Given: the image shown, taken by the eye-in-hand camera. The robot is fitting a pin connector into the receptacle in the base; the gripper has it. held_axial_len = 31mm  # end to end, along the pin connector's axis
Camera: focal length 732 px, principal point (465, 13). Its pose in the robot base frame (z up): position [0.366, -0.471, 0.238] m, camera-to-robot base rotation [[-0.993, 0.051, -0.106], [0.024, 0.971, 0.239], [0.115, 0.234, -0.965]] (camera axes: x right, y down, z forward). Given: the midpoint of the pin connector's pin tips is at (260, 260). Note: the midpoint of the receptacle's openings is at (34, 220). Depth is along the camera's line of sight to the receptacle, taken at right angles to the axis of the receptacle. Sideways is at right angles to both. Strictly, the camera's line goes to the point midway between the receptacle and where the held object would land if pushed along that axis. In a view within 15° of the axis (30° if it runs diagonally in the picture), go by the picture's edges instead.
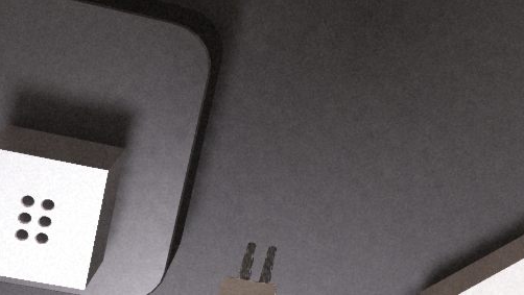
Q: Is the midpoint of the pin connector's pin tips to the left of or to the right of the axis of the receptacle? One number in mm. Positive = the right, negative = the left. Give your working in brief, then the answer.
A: Leading end at (260, 260), receptacle at (34, 220)
Gap along the axis ≈ 10.0 mm
Pushed straight in, it lands at (271, 219)
Its miss has a component of 205.3 px to the right
Scale that way ≈ 7.54 px/mm
Offset = 205.3 / 7.54 = 27.2 mm
So: 27.2
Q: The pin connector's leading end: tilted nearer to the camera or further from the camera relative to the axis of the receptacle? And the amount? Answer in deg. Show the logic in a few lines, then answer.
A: If it were straight, the pin connector would be seen about 33° from end-on
It's seen about 52° from end-on
Its rear end leans 52 - 33 = 19° further from the camera, so its leading end points nearer to the camera
So: Nearer, 19°
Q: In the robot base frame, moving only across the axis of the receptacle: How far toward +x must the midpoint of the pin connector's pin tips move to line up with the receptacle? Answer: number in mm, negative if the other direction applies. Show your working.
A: Move to the right ≈ -27.2 mm, along [-0.84, 0.55, 0.00]
Move further from the camera ≈ 14.6 mm, along [0.55, 0.84, 0.00]
x: -27.2 × -0.84 + 14.6 × 0.55 = 30.9 mm
So: 30.9
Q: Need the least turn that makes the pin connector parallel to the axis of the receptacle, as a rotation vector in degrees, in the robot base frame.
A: [18, -7, 0]
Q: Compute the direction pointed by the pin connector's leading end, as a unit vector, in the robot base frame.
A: [-0.12, -0.30, -0.95]
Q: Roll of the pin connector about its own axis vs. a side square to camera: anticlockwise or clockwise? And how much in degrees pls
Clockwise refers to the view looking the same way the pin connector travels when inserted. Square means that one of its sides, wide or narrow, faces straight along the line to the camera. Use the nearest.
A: Anticlockwise, 4°
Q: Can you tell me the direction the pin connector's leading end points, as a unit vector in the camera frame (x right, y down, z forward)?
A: [0.00, -0.52, 0.85]
